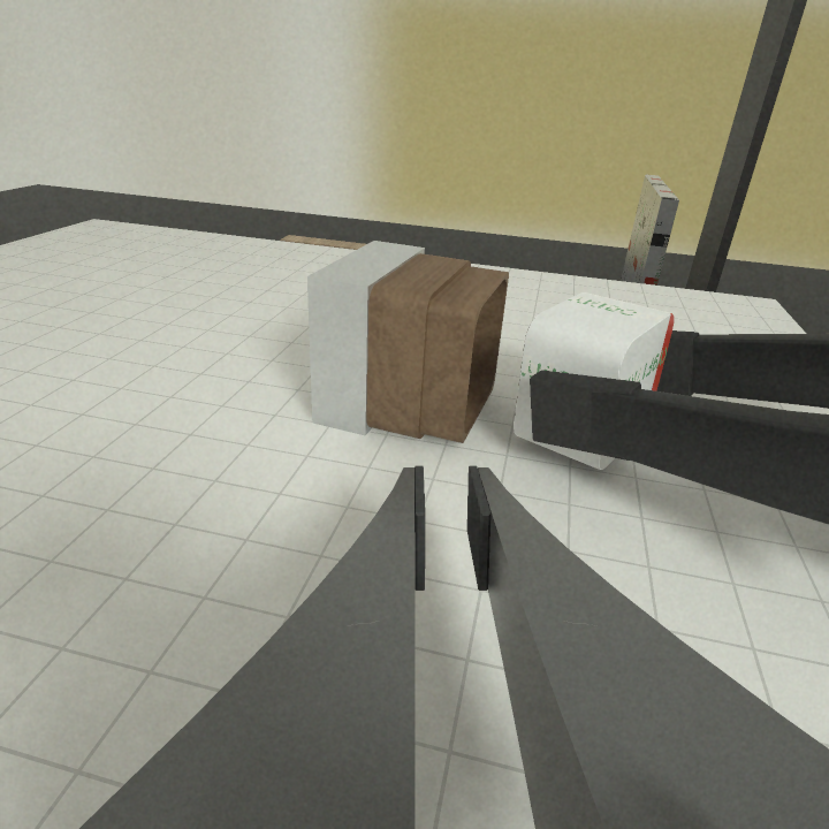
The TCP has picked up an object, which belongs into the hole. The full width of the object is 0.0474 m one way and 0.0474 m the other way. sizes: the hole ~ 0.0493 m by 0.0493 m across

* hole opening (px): (486, 355)
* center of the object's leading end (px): (551, 363)
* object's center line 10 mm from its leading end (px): (576, 371)
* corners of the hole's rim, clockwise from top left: (508, 273), (493, 386), (462, 442), (476, 313)
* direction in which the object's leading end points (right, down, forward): [-0.77, -0.33, 0.54]
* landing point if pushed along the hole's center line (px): (489, 351)
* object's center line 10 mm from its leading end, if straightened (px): (578, 368)
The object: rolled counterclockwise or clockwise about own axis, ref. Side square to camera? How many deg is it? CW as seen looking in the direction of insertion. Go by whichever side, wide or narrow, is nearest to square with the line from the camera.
25° counterclockwise
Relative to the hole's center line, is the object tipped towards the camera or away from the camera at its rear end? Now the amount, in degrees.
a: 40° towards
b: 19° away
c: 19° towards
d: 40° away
c
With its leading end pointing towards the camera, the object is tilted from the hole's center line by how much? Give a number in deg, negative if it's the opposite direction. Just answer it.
-19
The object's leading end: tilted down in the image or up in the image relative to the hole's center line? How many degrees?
7° up
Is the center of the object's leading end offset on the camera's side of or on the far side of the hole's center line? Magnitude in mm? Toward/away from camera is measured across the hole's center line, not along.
Hard to tell from this view: somewhere between 4 mm to the camera's side and 7 mm to the far side. I'd look again from closer, or from another side.
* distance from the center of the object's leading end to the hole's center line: 5 mm
